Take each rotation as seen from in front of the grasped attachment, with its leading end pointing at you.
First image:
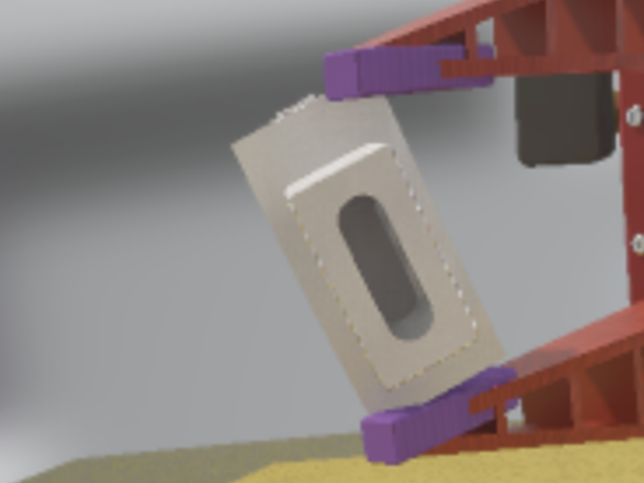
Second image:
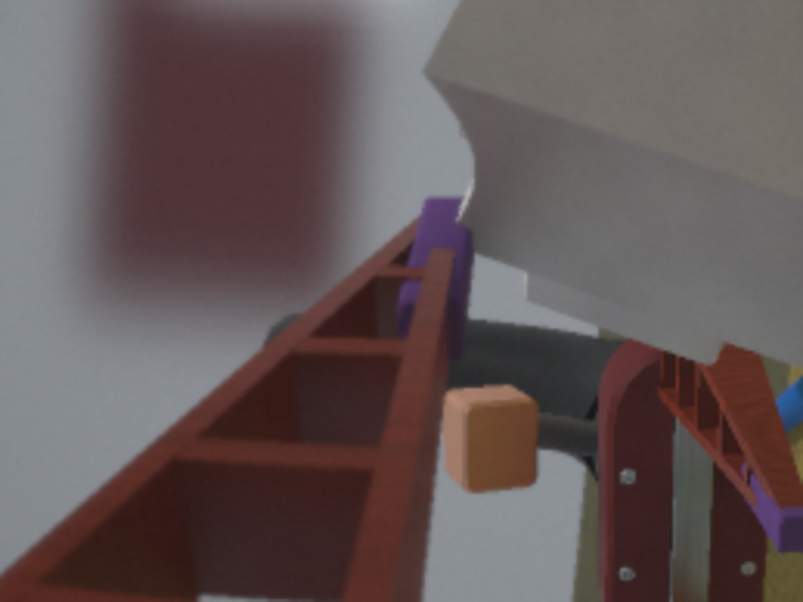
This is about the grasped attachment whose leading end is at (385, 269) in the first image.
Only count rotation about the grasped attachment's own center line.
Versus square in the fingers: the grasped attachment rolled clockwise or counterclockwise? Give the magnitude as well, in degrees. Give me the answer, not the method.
Counterclockwise, 20.3°
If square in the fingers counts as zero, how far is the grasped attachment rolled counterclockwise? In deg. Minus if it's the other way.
+20.3
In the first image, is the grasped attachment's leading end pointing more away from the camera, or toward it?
Toward
